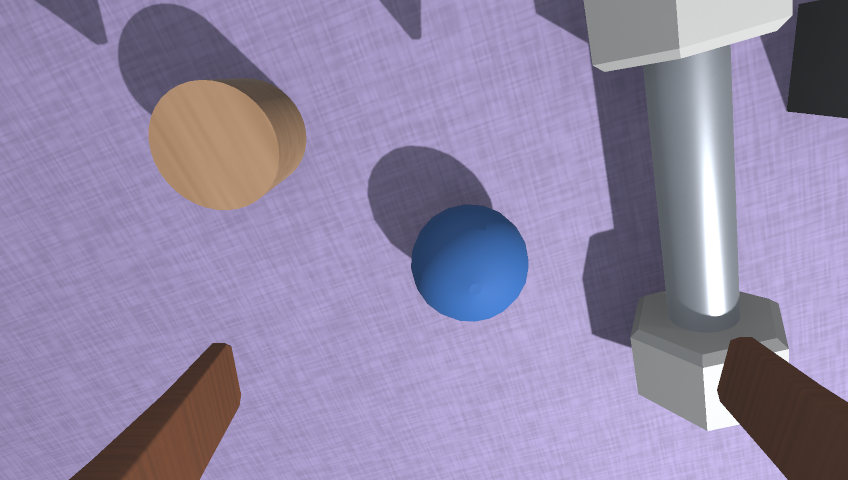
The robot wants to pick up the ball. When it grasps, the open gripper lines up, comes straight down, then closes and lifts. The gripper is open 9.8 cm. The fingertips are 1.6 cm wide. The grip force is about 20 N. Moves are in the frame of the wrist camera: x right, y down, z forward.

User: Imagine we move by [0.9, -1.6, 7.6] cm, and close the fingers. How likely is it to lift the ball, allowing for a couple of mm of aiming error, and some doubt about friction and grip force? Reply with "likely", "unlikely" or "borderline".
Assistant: likely

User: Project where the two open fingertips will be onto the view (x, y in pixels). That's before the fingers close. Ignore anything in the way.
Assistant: [345, 267] and [608, 264]
